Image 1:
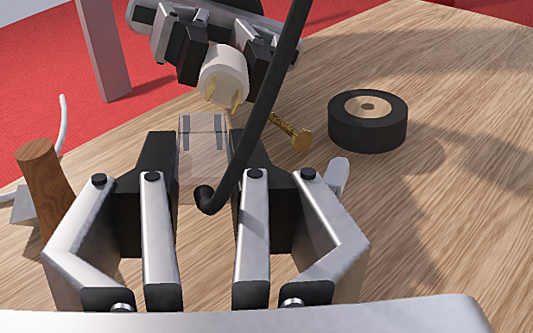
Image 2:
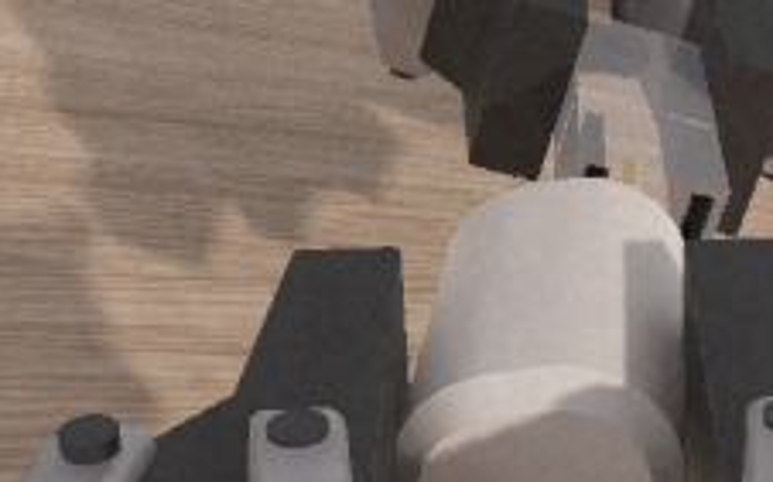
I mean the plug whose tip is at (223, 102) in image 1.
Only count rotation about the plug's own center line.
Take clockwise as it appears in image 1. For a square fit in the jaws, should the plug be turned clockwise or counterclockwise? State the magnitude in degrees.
Counterclockwise, 11°
